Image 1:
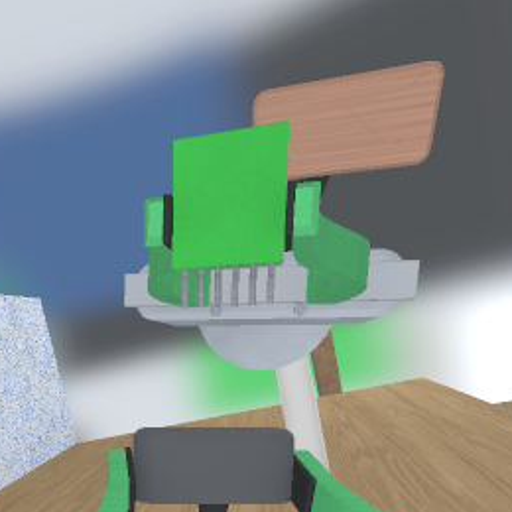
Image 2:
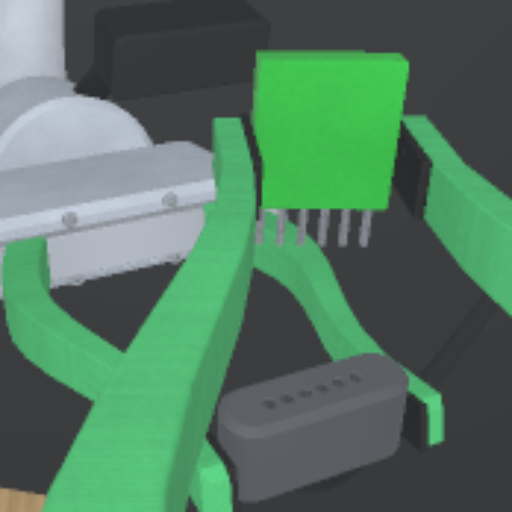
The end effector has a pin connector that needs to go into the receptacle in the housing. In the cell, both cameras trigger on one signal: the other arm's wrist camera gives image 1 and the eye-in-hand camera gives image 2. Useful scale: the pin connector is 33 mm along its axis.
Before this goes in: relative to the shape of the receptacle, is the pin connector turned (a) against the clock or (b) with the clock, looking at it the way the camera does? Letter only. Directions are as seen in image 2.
b
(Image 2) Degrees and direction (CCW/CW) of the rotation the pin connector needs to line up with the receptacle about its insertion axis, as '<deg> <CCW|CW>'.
21 CCW
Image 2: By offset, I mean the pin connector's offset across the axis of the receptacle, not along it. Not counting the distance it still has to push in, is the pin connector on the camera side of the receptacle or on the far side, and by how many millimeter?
On the far side, 4.4 mm.
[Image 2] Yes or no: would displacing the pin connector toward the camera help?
Yes
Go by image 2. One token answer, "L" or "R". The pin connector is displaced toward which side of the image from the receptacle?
L
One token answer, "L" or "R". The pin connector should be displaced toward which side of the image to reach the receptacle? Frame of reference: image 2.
R
